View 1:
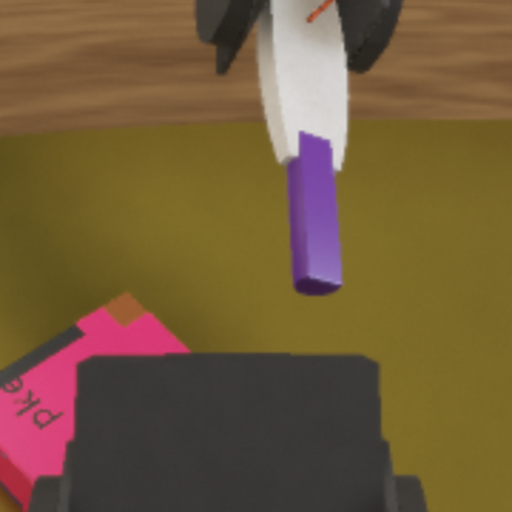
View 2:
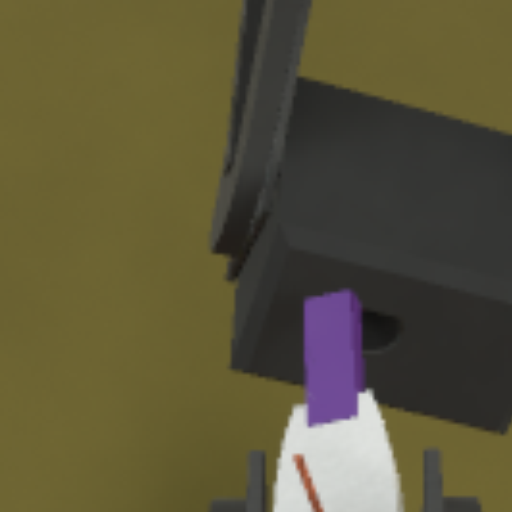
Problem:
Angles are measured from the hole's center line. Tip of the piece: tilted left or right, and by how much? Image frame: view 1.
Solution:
Right by 2°
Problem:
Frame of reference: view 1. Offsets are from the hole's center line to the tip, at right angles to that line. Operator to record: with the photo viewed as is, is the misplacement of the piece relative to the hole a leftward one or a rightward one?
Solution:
Rightward
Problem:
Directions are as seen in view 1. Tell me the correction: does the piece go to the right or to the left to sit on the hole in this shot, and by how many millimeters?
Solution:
To the left, 6 millimeters
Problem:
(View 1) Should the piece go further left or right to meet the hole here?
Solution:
left
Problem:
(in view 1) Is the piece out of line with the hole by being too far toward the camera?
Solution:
Yes
